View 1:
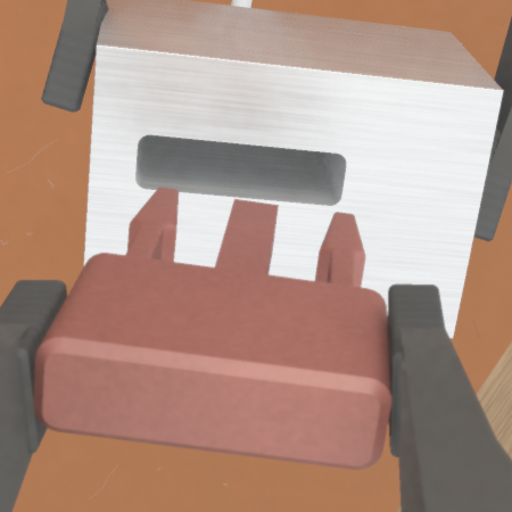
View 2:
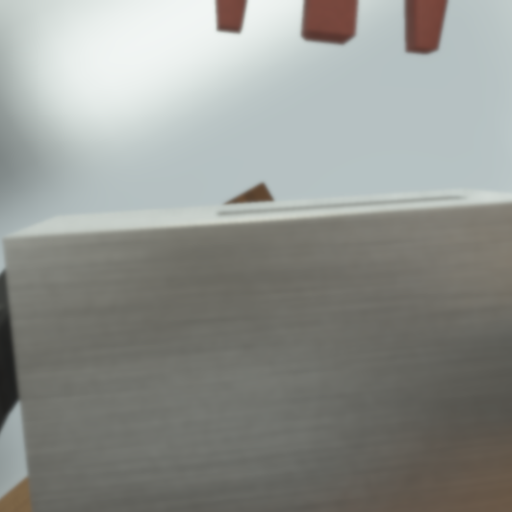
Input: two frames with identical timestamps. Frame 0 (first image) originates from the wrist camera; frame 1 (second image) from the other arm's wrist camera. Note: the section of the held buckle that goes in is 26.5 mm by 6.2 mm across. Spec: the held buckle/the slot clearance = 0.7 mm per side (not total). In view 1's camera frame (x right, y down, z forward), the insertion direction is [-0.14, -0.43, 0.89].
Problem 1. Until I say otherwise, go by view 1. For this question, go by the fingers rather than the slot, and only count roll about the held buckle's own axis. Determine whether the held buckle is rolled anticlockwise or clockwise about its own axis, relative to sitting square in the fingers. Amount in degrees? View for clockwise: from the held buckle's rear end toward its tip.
Clockwise, 8°

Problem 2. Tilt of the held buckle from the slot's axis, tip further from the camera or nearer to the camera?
Further

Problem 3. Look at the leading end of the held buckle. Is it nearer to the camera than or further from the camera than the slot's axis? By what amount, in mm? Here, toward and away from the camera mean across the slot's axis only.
Further, 0.5 mm

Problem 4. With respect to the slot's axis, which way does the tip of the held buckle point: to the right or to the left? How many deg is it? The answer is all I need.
Right, 8°

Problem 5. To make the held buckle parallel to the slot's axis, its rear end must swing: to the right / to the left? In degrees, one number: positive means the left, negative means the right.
-8

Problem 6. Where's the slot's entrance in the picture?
(242, 171)

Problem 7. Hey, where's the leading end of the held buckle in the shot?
(253, 224)

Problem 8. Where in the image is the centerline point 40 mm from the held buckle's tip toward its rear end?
(218, 378)

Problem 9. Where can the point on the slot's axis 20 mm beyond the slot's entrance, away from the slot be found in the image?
(251, 227)

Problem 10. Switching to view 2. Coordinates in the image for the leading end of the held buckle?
(327, 40)

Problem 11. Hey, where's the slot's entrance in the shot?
(343, 205)

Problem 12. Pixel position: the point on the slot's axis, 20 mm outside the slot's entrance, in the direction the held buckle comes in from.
(330, 21)

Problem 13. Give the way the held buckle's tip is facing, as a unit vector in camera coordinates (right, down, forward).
[-0.09, 0.99, 0.11]

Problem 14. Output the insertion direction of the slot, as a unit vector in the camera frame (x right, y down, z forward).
[0.06, 0.99, 0.12]

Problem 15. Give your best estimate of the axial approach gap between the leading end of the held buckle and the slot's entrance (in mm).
18.0 mm

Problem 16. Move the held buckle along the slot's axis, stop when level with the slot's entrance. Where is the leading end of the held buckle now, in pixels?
(338, 205)

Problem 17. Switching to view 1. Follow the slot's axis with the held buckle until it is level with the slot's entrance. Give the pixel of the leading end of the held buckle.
(245, 174)

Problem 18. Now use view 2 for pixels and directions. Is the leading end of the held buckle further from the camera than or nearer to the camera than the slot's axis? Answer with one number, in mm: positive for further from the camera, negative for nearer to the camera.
0.3

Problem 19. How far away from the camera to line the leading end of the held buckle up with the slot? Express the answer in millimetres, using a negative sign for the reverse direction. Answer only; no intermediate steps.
-0.3
